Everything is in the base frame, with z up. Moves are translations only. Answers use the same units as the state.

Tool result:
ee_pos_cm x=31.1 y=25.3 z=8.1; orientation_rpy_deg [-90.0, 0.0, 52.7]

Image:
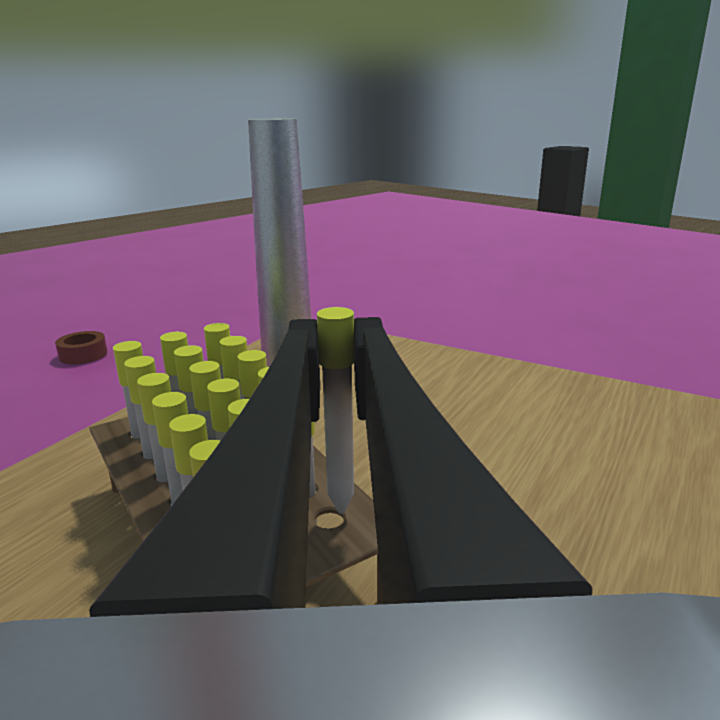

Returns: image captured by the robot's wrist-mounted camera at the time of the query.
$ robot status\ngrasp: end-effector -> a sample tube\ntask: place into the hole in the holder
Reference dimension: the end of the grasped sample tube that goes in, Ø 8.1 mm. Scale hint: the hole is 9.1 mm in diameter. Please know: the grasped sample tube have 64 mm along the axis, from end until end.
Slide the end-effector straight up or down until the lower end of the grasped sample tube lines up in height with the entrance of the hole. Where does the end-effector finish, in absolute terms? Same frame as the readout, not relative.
x=31.1 y=25.3 z=8.0
